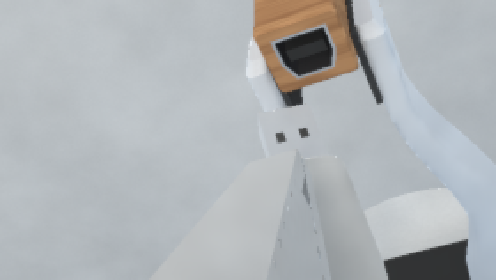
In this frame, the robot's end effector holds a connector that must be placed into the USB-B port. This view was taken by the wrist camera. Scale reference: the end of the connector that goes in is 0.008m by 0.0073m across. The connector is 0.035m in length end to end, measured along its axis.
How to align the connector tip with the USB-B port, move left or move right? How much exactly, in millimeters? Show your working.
Tip at (283, 123), USB-B port at (307, 53)
Gap along the axis ≈ 9.0 mm
Pushed straight in, it lands at (282, 87)
Its miss has a component of 26.2 px left
Scale that way ≈ 6.18 px/mm
Offset = 26.2 / 6.18 = 4.2 mm
So: right, 4.2 mm

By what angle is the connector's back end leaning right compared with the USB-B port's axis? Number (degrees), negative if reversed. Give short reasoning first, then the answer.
Tip at (283, 123)
20 mm back along its center line: (319, 230)
If it were straight, that would be at (285, 222)
The difference has a component of 33.2 px right
At about 7.46 px/mm, that's 33.2 / 7.46 = 4.5 mm
Its back end leans asin(4.5 / 20) = 13° that way, so its tip points left
So: +13

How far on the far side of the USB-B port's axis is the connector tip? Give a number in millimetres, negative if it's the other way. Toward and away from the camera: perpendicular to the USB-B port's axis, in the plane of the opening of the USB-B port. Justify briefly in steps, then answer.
Tip at (283, 123), USB-B port at (307, 53)
Gap along the axis ≈ 9.0 mm
Pushed straight in, it lands at (282, 87)
Its miss has a component of 32.6 px farther from the camera
Scale that way ≈ 4.95 px/mm
Offset = 32.6 / 4.95 = 6.6 mm
So: +6.6

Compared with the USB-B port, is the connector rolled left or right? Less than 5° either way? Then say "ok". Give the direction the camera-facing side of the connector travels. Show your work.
Across its tip, its midline runs from (258, 128) to (308, 118)
Matched to the USB-B port, that would run from (259, 133) to (306, 112)
So it's rolled about 20° right
So: right

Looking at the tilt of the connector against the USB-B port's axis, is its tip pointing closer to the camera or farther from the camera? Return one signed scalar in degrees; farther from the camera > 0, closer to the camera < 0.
-8

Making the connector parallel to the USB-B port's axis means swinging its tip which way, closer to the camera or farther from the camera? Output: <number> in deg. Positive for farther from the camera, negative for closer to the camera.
+8
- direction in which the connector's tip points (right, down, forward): [-0.24, -0.70, 0.68]
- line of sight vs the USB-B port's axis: 36°
